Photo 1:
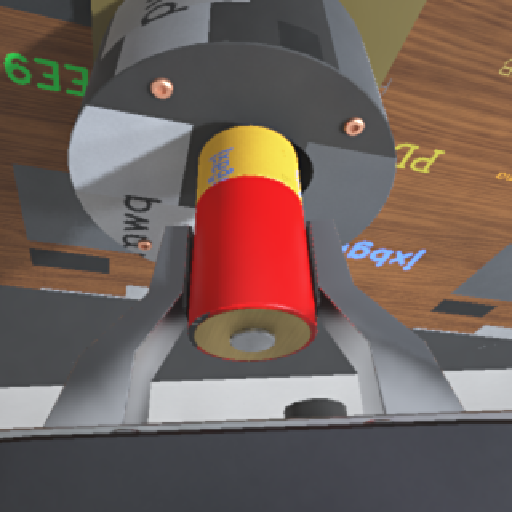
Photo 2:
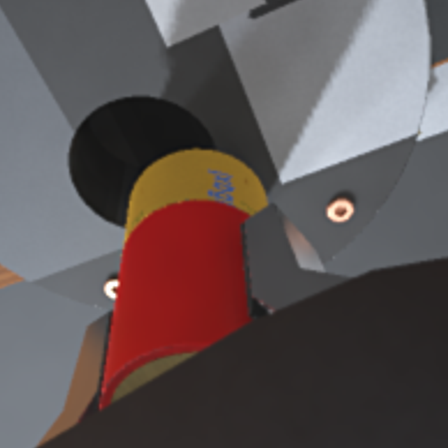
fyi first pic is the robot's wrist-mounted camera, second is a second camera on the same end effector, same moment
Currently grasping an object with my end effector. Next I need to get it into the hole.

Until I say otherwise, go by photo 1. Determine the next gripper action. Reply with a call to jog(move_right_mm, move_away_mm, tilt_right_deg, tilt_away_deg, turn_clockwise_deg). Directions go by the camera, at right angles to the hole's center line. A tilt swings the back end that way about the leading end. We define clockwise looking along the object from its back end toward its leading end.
jog(4.5, 10.9, 0, 0, 0)
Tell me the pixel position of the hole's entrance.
[264, 175]
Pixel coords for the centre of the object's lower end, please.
[248, 164]
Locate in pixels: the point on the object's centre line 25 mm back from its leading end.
[250, 238]
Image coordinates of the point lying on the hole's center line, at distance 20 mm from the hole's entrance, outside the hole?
[267, 228]
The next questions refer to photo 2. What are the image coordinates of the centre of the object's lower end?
[198, 211]
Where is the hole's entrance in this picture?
[143, 168]
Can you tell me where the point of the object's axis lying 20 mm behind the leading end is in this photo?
[198, 276]
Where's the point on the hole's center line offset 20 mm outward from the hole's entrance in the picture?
[136, 226]
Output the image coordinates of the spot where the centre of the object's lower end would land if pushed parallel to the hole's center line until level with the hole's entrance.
[198, 193]
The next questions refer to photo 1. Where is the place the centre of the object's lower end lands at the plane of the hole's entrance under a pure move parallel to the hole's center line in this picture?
[247, 147]
